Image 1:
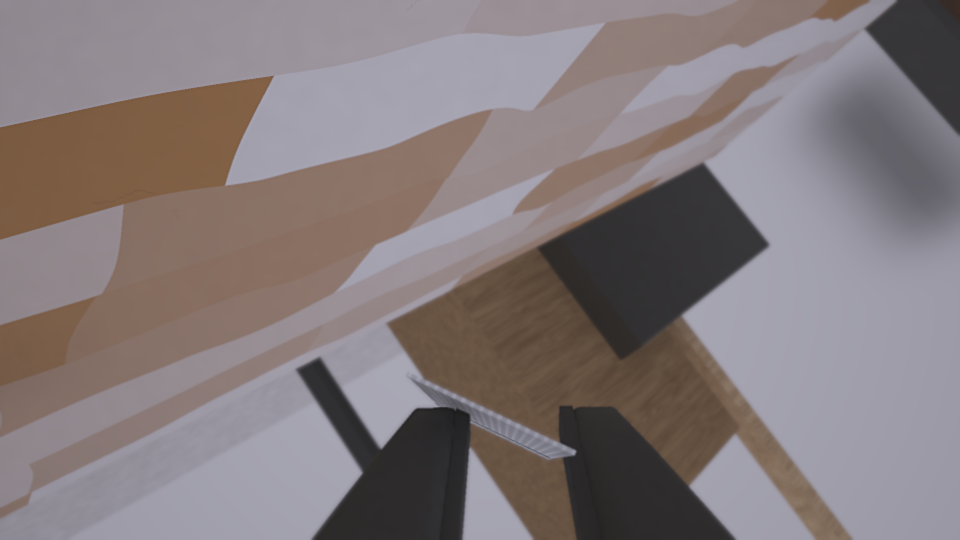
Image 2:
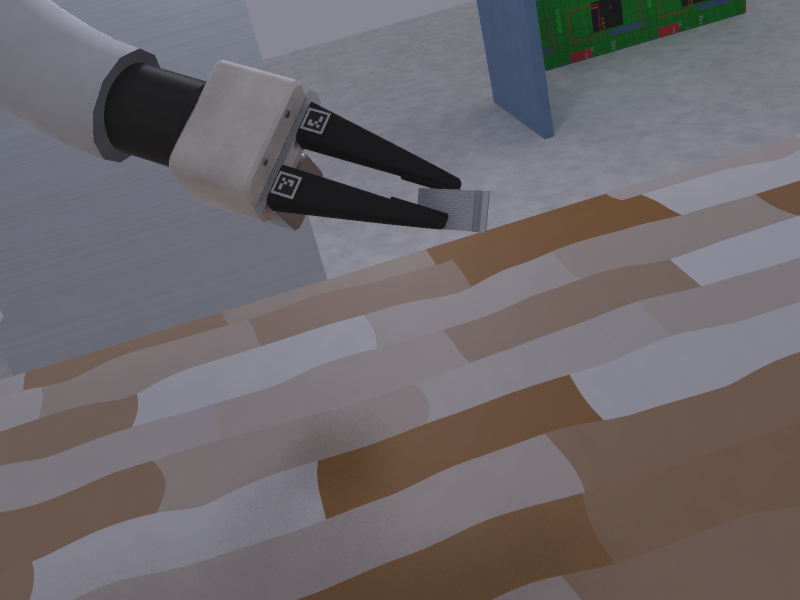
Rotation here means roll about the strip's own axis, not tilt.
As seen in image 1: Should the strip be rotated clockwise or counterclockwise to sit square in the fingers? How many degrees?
Counterclockwise, 25°

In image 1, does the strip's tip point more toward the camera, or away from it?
Away

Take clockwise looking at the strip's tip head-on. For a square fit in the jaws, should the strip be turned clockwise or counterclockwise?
Clockwise
